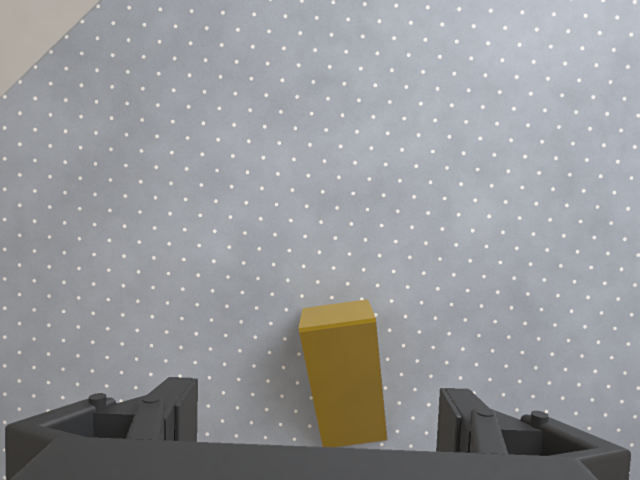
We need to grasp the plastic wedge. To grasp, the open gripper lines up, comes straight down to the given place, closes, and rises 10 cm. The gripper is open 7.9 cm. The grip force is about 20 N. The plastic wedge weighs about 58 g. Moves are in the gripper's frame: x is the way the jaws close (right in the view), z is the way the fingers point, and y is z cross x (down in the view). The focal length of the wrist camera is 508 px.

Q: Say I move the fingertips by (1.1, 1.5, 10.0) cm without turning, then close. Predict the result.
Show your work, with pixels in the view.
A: Open fingertips: (264, 358) and (414, 364)
Their height above the table: 0.8 cm
Way in: clear.
The fingers overlap it by 2.6 cm from their tips.
Width at the pads: 3.9 cm
Once gripped, the pads press on it head-on.
Weight: about 58 g
Center of mass: (343, 362), 0.2 cm horizontally from the middle of where it's gripped
The pads can hold that.
Answer: It's held firmly, and lifts cleanly.

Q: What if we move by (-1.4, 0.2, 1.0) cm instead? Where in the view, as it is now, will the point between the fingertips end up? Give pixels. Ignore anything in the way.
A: (278, 406)

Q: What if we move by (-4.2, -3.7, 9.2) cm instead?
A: (239, 262)

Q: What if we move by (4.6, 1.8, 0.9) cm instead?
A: (448, 458)

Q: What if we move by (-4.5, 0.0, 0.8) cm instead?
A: (188, 400)
